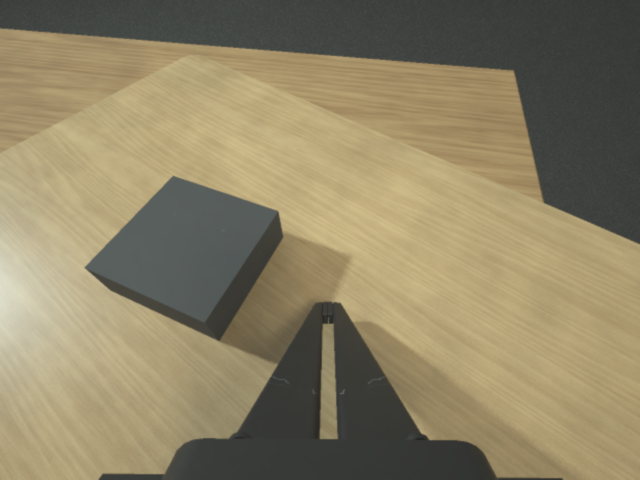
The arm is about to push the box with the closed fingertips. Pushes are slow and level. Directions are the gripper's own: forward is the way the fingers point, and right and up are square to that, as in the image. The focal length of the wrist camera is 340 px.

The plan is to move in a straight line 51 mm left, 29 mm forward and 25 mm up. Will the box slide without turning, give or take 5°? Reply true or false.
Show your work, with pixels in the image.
The push goes from (327, 306) to (240, 245).
In the image, it goes mostly left.
The center of mass is at (194, 250). Projected to the push's height, it's at (196, 254).
The push's line passes above the center of mass.
Pushing left, above the center of mass, turns it counterclockwise.
Answer: false

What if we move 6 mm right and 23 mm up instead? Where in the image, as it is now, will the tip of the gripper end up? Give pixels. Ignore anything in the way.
(340, 264)
